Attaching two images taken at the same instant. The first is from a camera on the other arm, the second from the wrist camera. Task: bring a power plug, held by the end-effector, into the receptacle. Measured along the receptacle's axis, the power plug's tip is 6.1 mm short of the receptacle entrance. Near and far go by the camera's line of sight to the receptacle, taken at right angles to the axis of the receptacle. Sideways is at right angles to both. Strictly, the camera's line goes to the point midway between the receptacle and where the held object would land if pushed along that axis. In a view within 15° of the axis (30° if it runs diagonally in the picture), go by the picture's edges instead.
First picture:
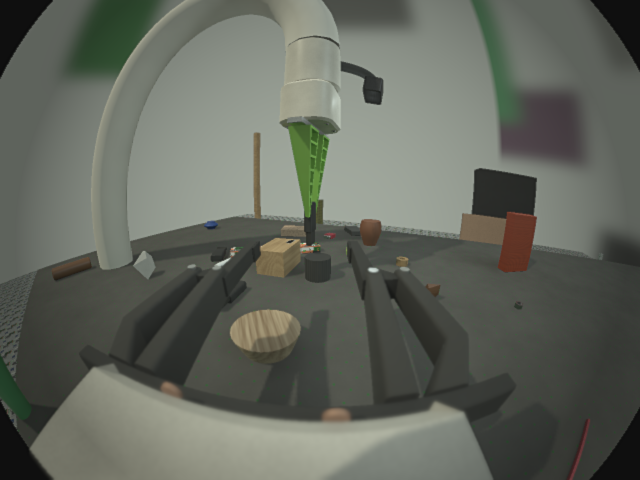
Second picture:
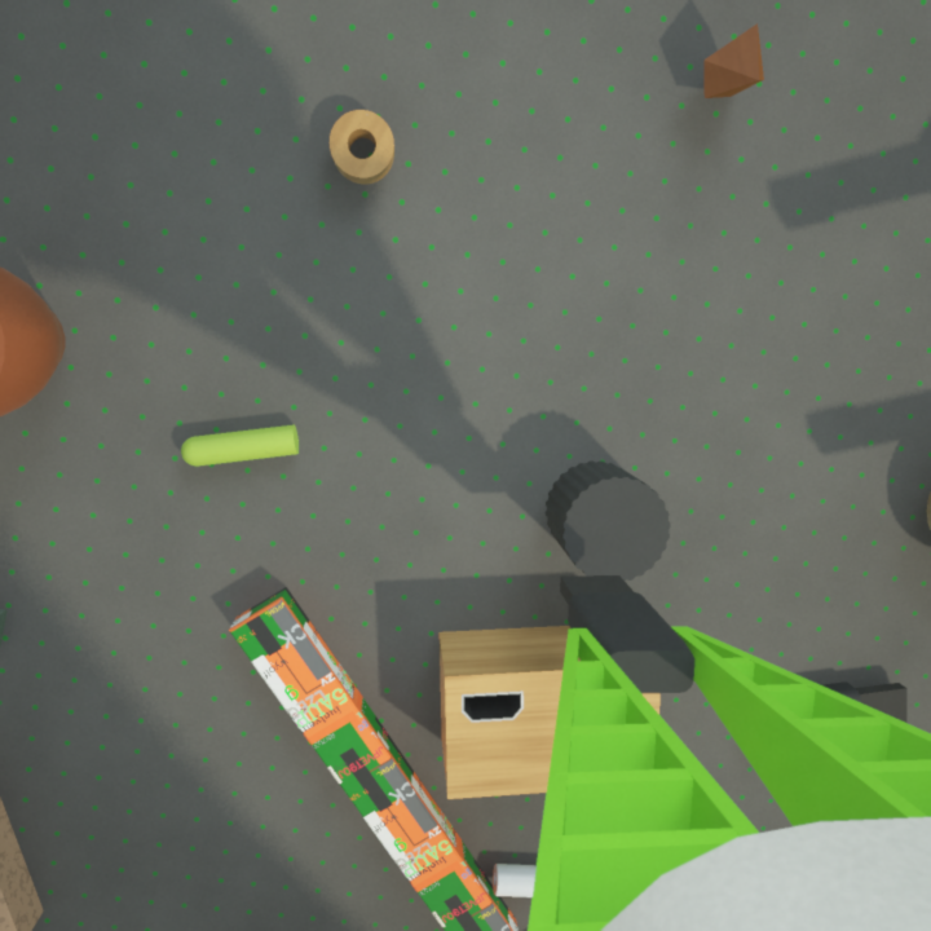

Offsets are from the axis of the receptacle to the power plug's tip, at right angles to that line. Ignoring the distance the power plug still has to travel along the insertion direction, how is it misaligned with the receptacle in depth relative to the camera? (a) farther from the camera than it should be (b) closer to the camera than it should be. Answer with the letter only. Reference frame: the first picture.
b
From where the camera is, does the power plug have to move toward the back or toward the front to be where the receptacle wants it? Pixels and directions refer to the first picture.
back
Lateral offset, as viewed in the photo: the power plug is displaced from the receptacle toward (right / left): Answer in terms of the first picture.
Right
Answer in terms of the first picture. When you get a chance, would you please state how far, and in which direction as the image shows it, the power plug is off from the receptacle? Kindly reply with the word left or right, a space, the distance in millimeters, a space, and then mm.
right 25.3 mm
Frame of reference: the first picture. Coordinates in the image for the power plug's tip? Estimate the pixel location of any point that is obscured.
(310, 244)
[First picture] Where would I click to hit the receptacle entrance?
(290, 241)
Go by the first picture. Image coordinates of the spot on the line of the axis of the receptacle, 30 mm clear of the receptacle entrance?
(289, 219)
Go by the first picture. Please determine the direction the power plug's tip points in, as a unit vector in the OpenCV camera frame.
[-0.01, 0.97, 0.25]
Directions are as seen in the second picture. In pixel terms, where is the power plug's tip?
(589, 588)
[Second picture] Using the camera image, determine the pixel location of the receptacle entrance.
(492, 707)
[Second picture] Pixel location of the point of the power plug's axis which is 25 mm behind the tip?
(615, 623)
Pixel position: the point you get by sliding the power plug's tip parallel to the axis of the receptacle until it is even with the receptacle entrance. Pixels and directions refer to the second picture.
(583, 580)
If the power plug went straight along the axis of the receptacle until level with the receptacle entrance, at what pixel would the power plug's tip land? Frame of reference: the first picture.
(310, 249)
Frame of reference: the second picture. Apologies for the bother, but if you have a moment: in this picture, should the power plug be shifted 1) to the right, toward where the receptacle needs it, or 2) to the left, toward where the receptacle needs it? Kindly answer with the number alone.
2
